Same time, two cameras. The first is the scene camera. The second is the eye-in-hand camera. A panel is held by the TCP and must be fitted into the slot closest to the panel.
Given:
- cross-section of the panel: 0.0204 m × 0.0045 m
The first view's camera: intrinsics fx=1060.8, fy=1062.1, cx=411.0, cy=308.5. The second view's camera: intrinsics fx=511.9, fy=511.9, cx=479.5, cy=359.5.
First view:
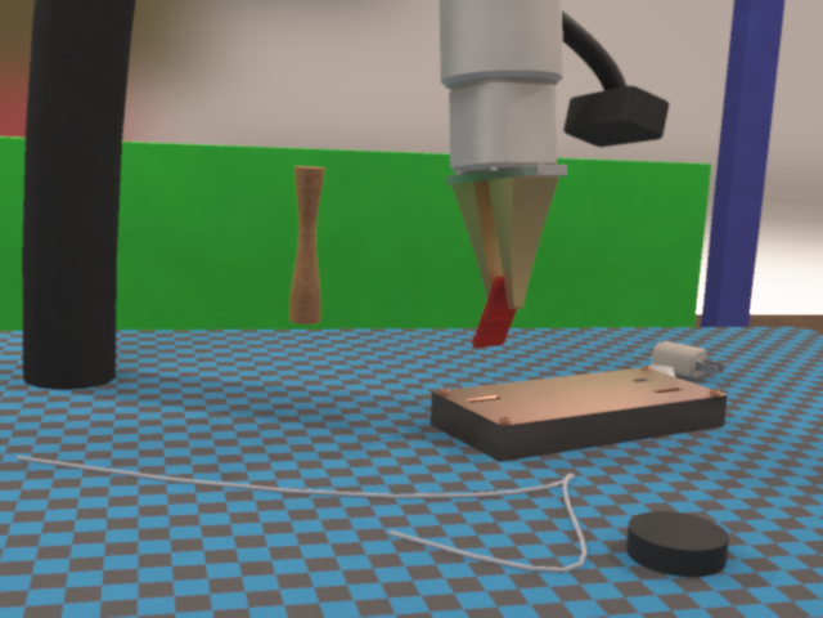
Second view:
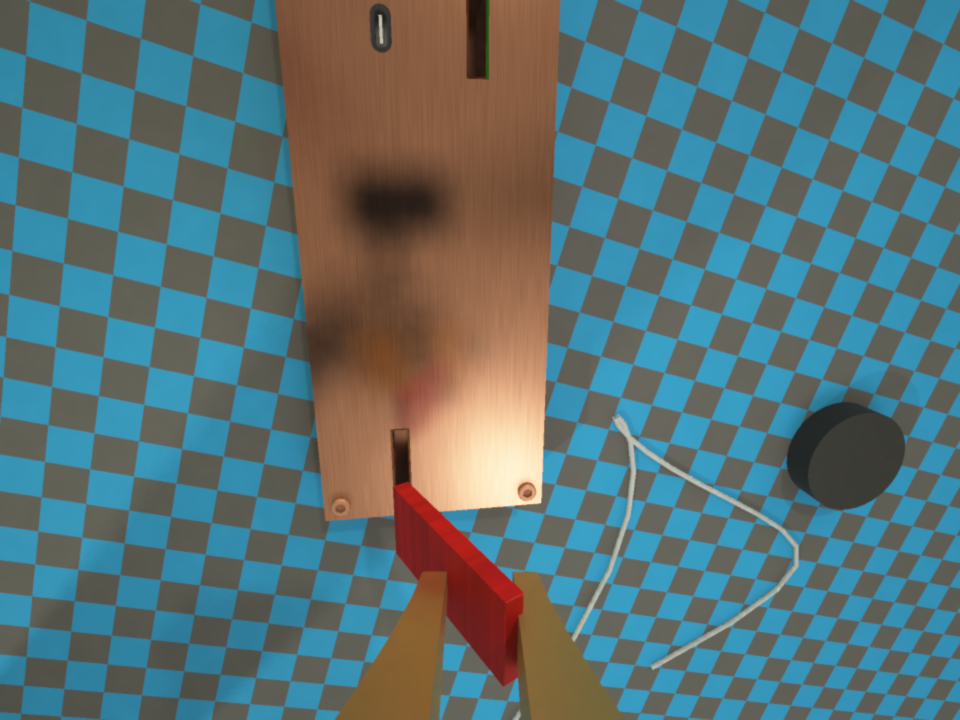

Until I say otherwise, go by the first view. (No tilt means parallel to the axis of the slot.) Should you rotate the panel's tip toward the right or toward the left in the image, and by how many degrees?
Toward the right, 14°
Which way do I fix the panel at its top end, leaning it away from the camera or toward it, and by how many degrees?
Away from the camera, 22°
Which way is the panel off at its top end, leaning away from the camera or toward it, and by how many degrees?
Toward the camera, 22°
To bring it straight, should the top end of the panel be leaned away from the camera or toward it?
Lean it 22 degrees away from the camera.
